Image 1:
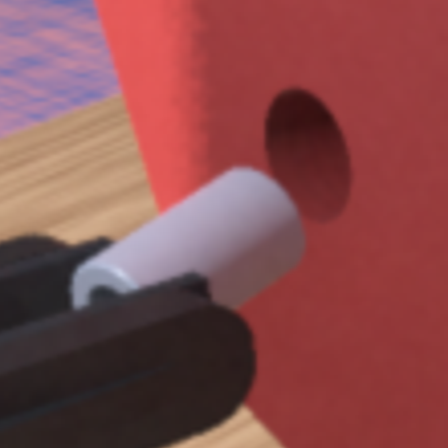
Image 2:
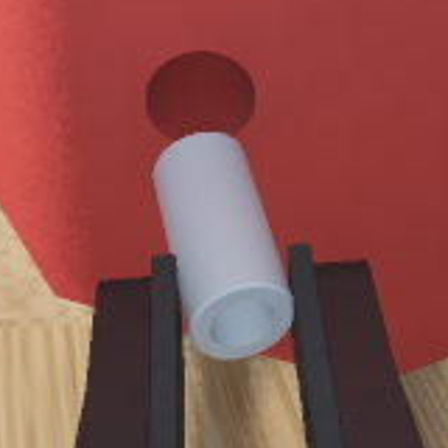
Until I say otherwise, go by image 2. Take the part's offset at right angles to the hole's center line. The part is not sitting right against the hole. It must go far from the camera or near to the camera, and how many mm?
Near to the camera, by 4.7 mm.
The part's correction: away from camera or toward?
Toward the camera.
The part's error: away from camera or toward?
Away from the camera.
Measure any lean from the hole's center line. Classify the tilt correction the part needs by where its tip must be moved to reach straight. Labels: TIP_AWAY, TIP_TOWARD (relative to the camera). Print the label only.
TIP_AWAY
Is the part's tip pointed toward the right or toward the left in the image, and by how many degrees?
Toward the left, 10.6°
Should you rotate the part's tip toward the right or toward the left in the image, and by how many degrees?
Toward the right, 10.6°
